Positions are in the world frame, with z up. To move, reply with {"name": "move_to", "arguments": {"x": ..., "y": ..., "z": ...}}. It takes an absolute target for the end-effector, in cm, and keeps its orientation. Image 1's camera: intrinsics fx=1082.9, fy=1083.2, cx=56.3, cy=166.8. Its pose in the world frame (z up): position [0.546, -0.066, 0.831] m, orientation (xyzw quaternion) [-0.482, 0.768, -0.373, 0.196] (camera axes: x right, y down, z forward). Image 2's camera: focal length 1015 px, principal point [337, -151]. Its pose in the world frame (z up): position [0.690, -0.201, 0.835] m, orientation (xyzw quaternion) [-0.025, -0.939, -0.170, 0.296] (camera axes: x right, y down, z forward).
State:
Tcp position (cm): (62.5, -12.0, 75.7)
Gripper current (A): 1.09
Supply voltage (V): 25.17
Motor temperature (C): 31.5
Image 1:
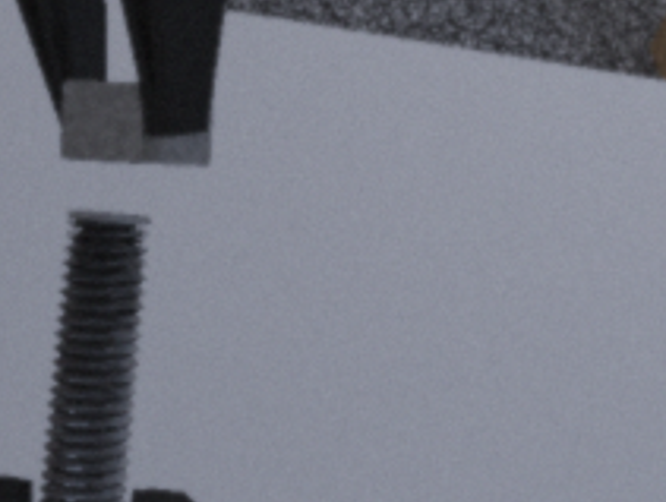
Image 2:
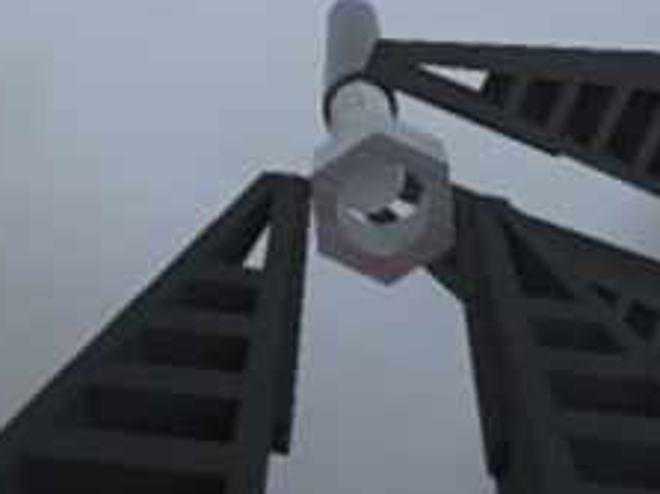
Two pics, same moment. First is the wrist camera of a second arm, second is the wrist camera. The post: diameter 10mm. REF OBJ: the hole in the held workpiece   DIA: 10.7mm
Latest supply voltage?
25.17 V
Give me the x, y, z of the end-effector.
(62.5, -12.0, 75.7)
